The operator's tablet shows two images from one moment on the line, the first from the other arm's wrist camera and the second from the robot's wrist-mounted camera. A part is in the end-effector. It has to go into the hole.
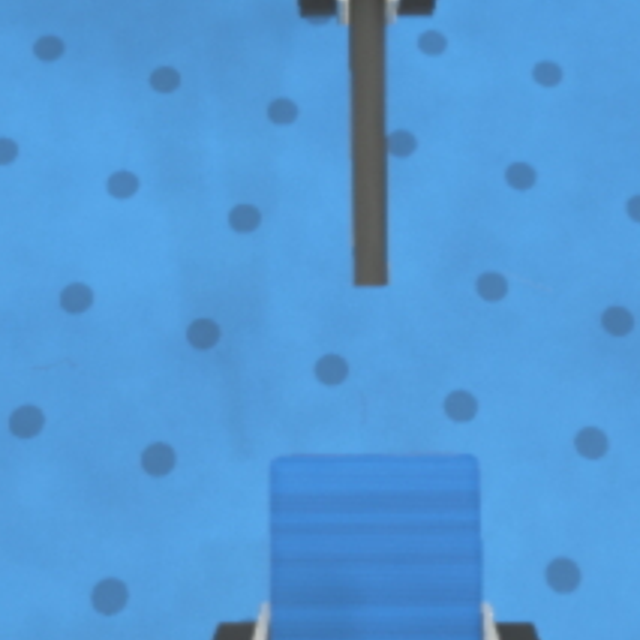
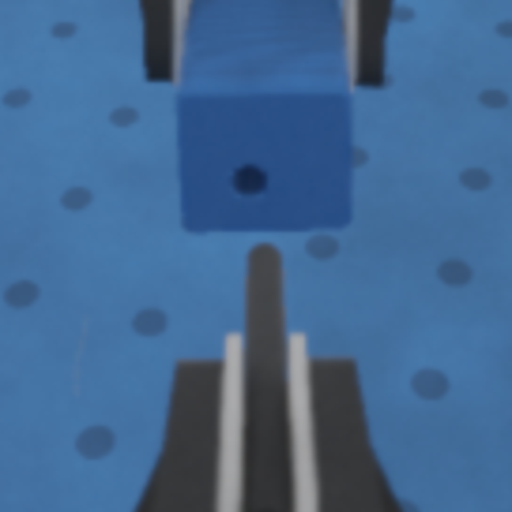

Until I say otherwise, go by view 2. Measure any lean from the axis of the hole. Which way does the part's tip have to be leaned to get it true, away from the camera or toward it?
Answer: Toward
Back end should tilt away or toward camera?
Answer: away
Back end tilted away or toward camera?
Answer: toward
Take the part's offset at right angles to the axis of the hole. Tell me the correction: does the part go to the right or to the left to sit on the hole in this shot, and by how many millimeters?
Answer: To the left, 2.2 millimeters
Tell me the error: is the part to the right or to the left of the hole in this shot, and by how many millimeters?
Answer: To the right, 2.2 millimeters
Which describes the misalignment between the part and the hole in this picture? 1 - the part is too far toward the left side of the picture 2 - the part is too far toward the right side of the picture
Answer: 2
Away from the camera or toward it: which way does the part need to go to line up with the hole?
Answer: away
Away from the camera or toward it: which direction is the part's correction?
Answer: Away from the camera.
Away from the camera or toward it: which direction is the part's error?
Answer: Toward the camera.
